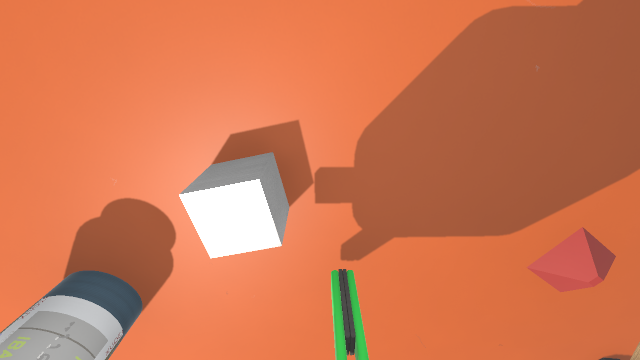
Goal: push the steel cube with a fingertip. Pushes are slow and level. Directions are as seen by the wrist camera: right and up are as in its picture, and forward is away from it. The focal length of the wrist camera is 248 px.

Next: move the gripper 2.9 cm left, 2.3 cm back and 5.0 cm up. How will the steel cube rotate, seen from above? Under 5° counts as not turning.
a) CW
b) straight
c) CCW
c

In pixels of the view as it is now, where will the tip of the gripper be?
(266, 162)

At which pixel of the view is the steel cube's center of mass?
(243, 202)

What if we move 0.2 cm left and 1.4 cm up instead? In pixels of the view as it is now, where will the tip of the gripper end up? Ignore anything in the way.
(338, 246)

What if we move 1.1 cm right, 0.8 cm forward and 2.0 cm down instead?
(364, 313)
